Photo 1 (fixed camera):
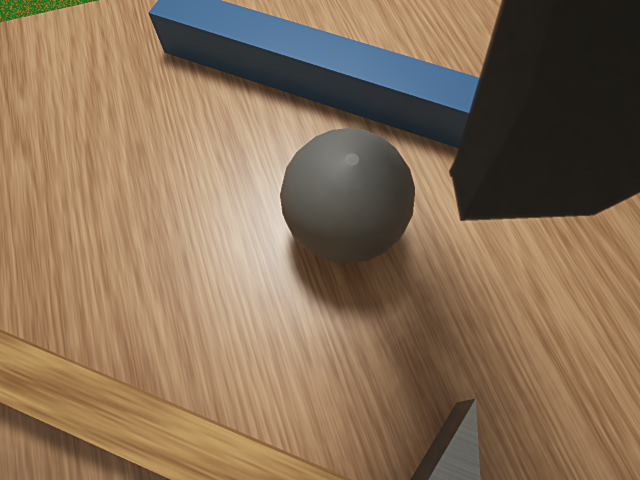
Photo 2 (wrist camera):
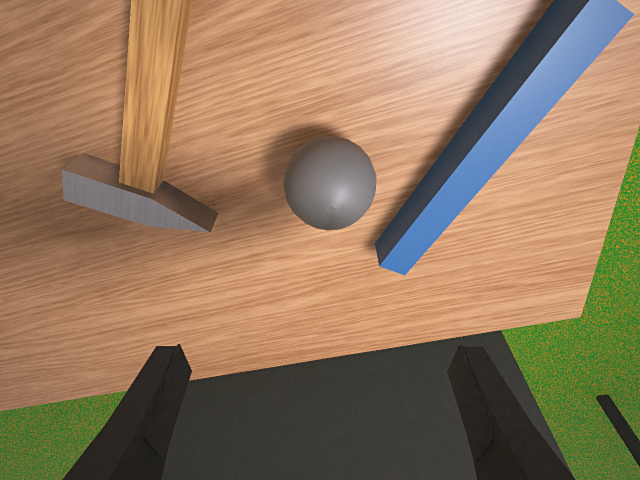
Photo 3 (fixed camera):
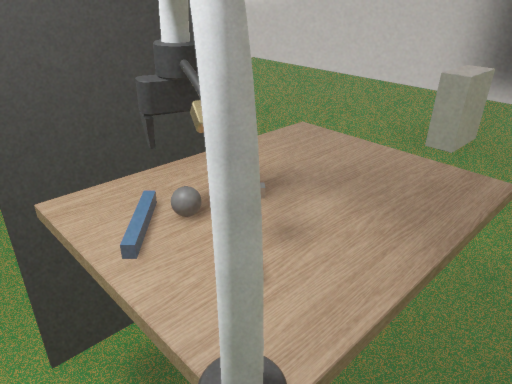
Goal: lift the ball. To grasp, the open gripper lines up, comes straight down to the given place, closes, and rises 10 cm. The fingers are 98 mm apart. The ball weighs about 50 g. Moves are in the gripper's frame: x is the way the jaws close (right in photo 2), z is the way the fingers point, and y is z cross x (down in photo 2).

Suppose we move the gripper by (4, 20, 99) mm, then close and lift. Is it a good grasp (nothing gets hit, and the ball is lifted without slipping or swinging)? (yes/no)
no

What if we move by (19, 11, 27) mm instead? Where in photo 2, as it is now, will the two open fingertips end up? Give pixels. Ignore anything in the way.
(254, 317) and (471, 317)

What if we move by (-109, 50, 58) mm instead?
(55, 315) and (219, 316)
